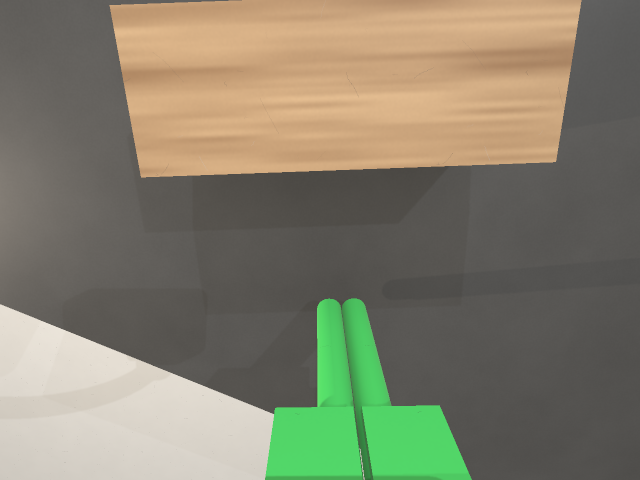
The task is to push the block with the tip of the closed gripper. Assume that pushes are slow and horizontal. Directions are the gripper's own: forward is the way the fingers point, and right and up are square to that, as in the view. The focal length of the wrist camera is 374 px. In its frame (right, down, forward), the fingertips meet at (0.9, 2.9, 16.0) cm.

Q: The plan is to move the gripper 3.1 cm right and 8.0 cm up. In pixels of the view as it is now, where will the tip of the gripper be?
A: (427, 109)

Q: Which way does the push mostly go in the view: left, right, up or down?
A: up

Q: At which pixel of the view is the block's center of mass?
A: (339, 95)

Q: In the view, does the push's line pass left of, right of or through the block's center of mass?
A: Right of it

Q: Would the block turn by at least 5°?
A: Yes
